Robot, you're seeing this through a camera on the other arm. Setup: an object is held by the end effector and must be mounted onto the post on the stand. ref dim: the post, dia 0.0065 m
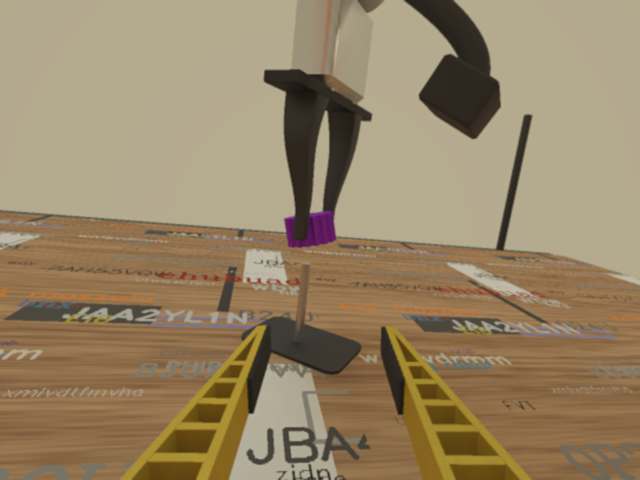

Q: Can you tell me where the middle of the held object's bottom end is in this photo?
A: (312, 242)
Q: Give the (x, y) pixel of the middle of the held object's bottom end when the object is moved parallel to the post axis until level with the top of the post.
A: (309, 265)
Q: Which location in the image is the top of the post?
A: (306, 263)
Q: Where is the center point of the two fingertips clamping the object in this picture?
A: (313, 236)
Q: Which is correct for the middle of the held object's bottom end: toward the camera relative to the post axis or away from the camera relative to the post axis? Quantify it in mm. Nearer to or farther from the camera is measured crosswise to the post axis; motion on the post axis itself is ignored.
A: Hard to tell from this view: somewhere between 5.0 mm toward and 7.0 mm away. I'd look again from closer, or from another side.
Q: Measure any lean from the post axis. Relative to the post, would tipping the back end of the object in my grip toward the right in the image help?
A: Yes
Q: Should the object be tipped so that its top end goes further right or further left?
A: right
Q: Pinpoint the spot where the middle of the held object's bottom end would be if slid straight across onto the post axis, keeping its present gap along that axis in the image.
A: (308, 241)
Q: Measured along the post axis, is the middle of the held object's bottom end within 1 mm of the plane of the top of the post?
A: No
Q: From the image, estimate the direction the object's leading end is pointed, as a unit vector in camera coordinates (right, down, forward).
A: [0.14, 0.98, 0.15]
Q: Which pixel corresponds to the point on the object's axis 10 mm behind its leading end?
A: (310, 227)
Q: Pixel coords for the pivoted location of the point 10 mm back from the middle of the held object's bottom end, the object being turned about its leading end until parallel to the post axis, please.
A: (313, 227)
